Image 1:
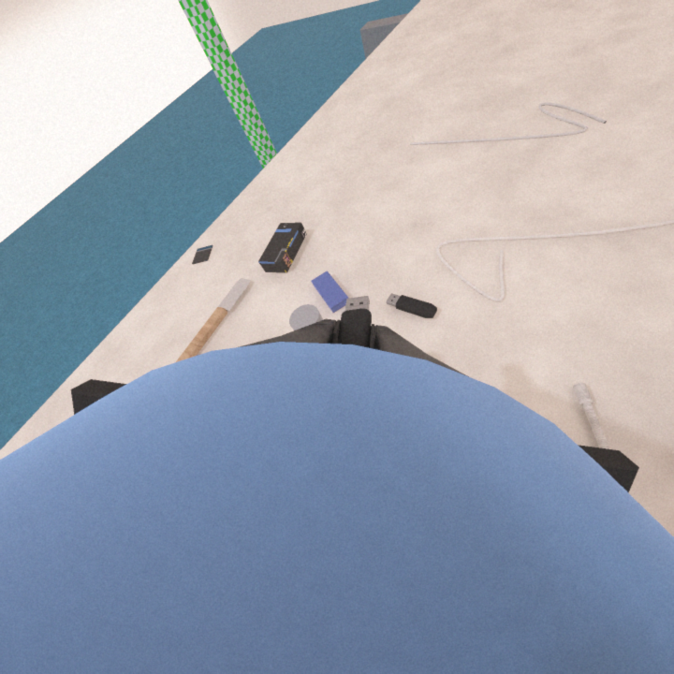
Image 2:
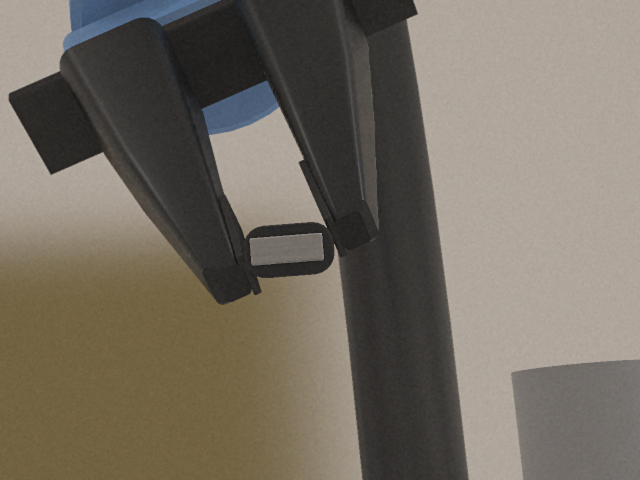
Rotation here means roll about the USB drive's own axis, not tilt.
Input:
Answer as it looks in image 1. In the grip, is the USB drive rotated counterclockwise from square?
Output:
Yes
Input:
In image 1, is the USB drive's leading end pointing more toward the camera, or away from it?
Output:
Away
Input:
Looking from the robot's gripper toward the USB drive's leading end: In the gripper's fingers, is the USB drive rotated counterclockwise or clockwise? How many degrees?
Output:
19.1° counterclockwise
